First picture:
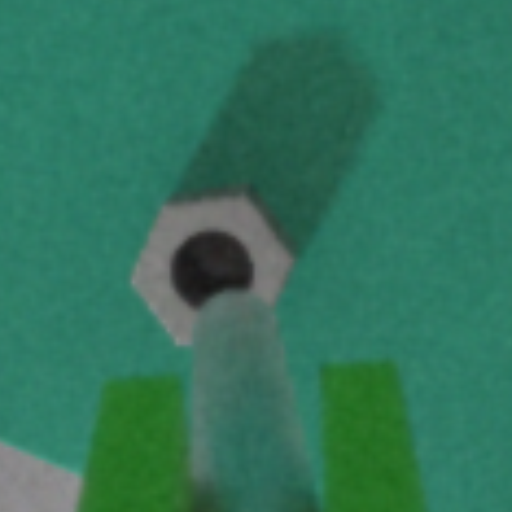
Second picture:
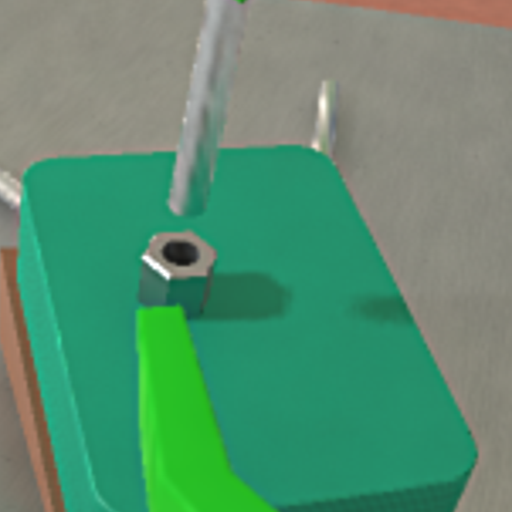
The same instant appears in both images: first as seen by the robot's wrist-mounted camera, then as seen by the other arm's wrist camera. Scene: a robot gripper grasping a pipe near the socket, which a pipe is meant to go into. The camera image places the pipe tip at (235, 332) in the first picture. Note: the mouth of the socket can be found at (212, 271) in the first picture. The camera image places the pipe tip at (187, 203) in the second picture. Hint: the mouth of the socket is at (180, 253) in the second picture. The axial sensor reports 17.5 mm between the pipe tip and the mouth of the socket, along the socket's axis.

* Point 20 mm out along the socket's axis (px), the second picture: (192, 180)
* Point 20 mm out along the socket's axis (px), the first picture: (197, 299)
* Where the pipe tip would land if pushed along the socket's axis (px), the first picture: (245, 305)
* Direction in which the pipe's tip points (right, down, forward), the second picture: [-0.10, 0.76, 0.65]
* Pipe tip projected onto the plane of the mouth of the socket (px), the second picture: (177, 267)
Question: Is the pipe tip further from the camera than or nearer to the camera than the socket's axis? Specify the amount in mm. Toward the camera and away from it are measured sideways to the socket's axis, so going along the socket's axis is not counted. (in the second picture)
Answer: 5 mm nearer
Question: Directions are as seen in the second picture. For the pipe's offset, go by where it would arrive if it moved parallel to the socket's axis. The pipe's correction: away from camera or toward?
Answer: Away from the camera.
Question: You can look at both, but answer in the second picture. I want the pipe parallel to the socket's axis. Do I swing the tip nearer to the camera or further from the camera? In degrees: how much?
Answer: 4° nearer
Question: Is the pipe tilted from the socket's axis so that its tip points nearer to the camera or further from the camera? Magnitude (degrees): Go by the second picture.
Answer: 4° further
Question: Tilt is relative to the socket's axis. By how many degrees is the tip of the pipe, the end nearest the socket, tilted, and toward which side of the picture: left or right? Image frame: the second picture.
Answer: 2° to the left
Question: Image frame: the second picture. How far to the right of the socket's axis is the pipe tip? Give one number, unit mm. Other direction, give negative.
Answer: 0
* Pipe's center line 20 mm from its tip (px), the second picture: (202, 128)
